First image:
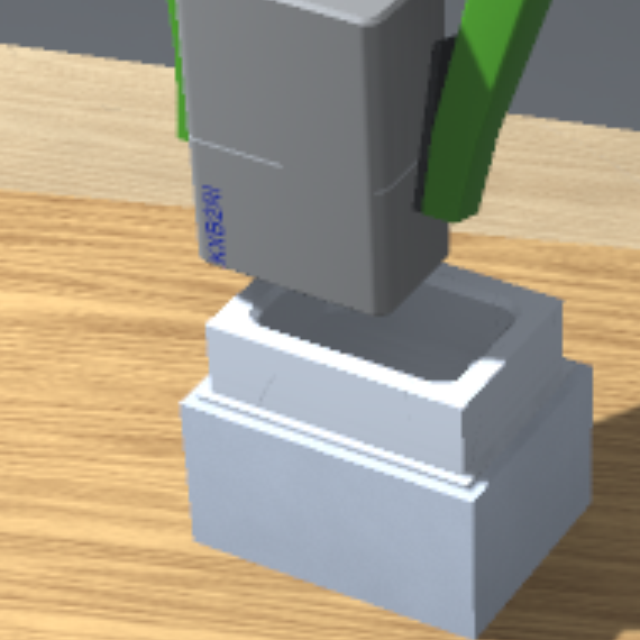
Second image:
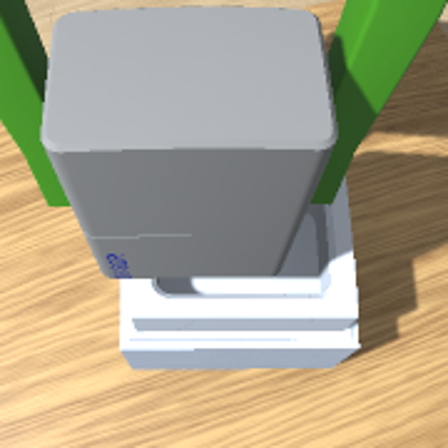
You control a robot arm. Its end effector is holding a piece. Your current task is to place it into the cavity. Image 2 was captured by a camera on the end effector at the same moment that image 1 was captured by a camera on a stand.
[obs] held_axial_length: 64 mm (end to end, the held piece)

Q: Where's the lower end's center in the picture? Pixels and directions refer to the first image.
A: [325, 257]
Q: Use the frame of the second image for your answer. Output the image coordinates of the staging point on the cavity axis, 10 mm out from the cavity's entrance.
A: [247, 223]
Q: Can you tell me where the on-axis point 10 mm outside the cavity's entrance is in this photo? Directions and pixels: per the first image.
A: [383, 269]
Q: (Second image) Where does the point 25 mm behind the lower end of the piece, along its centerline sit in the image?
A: [190, 179]
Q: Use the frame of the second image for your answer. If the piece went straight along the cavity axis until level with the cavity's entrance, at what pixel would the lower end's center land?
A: [190, 237]
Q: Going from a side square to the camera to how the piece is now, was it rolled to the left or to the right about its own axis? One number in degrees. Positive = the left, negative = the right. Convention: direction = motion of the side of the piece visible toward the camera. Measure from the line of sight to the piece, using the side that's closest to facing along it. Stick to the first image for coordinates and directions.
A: 32.6
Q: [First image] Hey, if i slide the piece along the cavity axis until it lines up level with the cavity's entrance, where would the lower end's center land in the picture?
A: [326, 292]
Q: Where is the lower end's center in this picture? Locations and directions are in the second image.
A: [190, 225]
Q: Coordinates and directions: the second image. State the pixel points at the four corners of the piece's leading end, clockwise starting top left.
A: [107, 179], [272, 178], [278, 275], [103, 276]
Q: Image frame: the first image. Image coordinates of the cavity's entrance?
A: [385, 312]
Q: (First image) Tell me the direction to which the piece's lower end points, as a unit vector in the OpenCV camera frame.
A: [-0.02, 0.69, 0.72]
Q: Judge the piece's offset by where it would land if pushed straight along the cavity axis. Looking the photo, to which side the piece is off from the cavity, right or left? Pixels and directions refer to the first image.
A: Left
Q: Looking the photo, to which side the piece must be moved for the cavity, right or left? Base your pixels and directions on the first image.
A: Right
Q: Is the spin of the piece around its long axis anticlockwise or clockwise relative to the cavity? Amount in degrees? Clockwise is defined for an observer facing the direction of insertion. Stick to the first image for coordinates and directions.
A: 0.0°
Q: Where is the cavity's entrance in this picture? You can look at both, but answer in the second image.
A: [243, 238]
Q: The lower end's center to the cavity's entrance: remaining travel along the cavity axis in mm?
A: 8 mm
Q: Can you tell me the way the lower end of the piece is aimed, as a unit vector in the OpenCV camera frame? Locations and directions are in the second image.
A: [0.05, 0.20, 0.98]
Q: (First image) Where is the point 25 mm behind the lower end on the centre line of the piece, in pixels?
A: [318, 146]
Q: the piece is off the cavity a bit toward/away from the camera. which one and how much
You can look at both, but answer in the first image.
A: away, 8 mm
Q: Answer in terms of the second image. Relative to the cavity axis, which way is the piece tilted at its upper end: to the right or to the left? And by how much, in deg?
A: 0.0°
